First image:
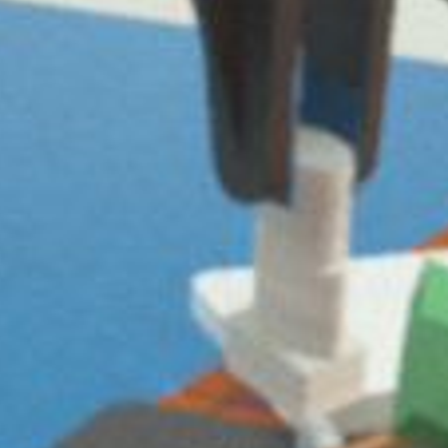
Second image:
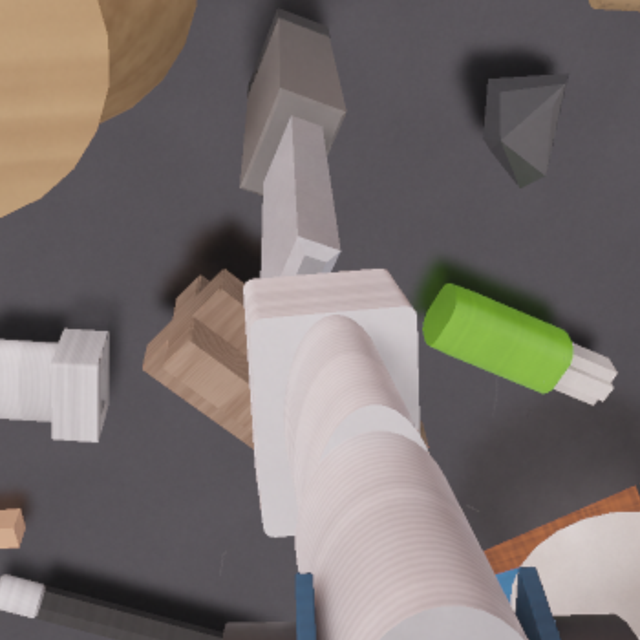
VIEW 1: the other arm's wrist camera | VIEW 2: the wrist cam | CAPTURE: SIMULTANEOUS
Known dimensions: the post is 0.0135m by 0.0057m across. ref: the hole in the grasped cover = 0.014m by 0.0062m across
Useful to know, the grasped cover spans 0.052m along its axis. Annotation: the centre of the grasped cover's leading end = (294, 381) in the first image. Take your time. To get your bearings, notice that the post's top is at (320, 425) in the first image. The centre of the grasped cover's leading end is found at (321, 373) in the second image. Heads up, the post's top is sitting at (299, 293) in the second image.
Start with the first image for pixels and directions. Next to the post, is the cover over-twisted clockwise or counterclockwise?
counterclockwise
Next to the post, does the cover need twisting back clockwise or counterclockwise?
clockwise
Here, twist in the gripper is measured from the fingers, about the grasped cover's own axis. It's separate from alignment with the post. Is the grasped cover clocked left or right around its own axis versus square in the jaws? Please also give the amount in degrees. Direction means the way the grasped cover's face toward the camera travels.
Right, 1 degree
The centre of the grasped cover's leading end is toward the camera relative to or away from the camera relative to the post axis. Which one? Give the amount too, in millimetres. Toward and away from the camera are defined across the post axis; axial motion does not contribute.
Away, 3.2 mm
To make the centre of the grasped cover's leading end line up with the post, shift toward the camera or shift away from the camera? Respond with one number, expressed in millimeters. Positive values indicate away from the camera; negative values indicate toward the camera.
-3.2
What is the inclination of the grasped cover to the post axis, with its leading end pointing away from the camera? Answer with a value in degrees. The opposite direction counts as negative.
12
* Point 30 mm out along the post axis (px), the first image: (323, 286)
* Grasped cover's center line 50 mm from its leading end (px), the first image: (306, 156)
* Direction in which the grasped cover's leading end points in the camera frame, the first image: [-0.12, 0.80, 0.59]
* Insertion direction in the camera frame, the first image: [-0.07, 0.90, 0.42]
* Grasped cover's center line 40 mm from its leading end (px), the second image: (400, 610)
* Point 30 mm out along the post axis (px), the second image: (308, 460)
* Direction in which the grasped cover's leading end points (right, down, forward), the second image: [-0.07, -0.20, 0.98]
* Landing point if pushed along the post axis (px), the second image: (318, 333)
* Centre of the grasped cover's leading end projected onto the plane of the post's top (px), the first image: (293, 418)
